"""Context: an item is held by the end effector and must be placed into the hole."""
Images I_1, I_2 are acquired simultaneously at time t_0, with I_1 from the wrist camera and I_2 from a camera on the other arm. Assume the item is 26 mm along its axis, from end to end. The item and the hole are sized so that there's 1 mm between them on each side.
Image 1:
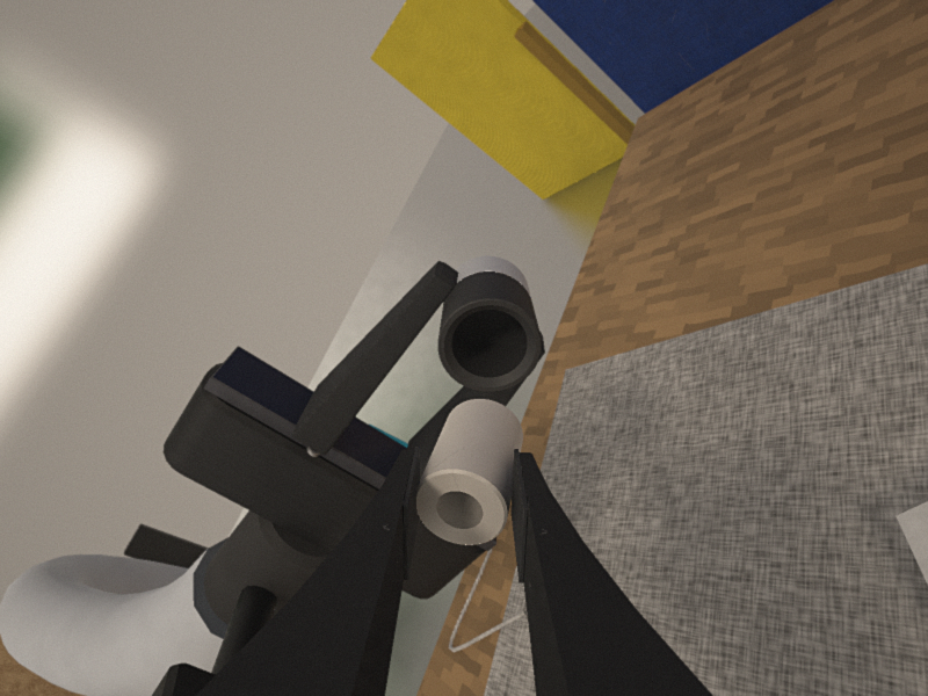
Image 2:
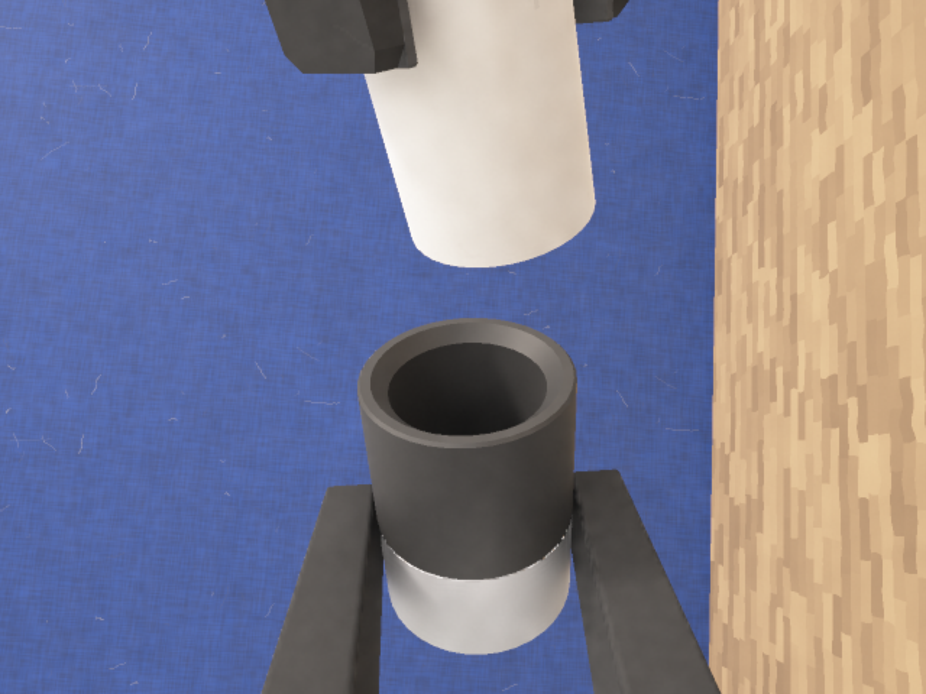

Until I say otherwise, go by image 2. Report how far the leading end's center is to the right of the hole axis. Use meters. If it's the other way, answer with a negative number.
0.0046
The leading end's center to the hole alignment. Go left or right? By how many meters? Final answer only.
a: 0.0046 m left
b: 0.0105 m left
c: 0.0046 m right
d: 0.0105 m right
a
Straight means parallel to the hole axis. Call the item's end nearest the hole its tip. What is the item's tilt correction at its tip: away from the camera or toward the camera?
The tip needs 6° toward the camera.
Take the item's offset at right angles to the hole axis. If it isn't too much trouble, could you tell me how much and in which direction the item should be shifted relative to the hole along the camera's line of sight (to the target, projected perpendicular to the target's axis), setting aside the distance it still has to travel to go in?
8.6 mm away from the camera
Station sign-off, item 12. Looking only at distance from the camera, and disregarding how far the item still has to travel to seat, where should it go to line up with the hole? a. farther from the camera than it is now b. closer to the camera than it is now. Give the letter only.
a
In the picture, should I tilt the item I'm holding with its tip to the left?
Yes
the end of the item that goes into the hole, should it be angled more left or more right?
left
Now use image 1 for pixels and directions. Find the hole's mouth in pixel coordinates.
(489, 347)
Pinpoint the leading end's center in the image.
(483, 433)
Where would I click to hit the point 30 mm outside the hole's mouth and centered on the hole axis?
(492, 409)
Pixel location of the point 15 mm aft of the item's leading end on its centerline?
(471, 473)
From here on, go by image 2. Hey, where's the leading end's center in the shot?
(501, 213)
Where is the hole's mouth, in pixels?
(466, 373)
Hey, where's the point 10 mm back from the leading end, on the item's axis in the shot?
(482, 117)
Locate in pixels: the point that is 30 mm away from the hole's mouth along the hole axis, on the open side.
(452, 138)
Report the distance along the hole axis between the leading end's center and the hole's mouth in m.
0.0252 m
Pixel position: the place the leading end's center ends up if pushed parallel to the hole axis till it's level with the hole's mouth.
(506, 414)
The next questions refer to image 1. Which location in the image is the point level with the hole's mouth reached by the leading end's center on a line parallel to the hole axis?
(482, 379)
